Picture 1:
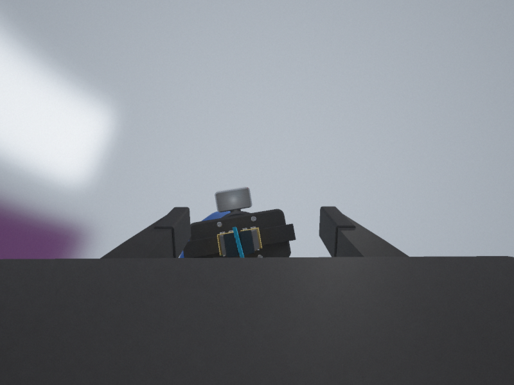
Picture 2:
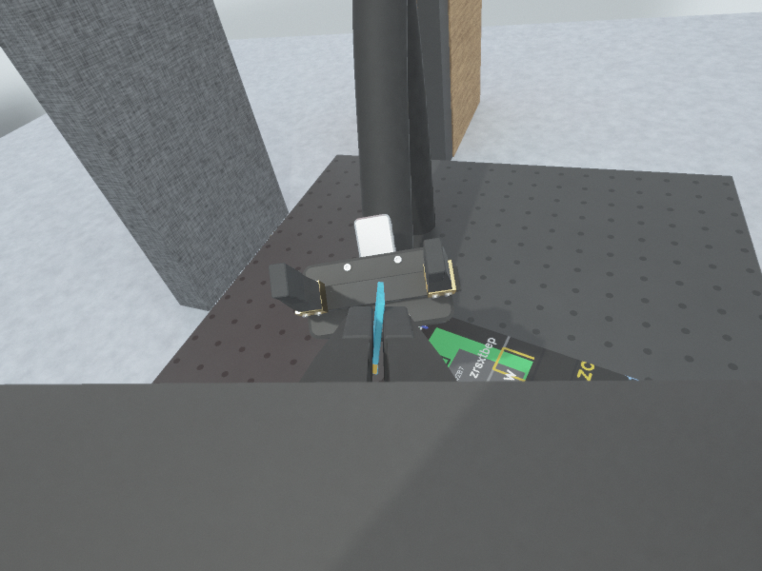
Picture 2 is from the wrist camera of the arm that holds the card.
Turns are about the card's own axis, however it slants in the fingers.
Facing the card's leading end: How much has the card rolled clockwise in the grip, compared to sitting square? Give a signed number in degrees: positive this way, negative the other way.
-6
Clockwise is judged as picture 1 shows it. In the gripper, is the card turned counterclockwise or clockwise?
counterclockwise
